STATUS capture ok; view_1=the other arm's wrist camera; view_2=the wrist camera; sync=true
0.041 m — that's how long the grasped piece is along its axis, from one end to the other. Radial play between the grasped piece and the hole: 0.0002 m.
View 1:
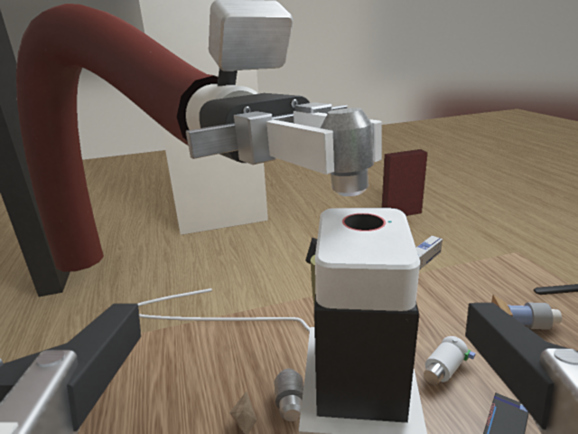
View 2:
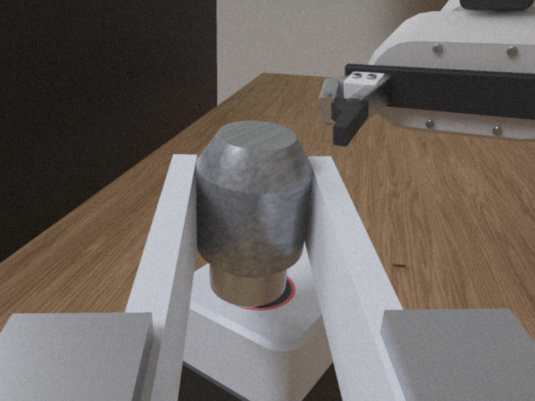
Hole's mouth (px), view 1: (363, 221)
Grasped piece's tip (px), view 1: (350, 192)
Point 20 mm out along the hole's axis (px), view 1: (365, 183)
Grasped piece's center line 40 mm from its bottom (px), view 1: (344, 112)
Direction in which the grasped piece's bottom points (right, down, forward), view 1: [0.12, 0.93, 0.36]
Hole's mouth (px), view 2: (258, 287)
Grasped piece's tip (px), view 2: (247, 289)
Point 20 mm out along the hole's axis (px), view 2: (260, 225)
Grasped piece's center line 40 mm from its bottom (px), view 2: (257, 138)
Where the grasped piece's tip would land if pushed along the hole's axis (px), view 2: (246, 321)
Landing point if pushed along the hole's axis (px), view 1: (350, 209)
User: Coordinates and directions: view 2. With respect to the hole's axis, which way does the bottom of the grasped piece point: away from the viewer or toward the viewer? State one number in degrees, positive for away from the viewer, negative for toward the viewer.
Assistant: 5.2
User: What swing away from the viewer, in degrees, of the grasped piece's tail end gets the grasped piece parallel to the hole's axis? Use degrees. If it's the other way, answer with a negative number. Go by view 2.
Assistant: 5.2
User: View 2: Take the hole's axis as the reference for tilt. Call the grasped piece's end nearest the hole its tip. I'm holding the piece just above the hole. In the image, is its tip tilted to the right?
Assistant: No
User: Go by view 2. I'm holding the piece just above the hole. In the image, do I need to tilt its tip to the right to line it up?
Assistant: Yes
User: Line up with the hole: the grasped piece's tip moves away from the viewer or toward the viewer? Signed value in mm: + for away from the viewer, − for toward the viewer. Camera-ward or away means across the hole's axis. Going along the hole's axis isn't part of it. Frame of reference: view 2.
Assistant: 15.3
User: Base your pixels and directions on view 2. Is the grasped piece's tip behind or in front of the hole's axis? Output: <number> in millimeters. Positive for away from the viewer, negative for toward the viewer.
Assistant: -15.3
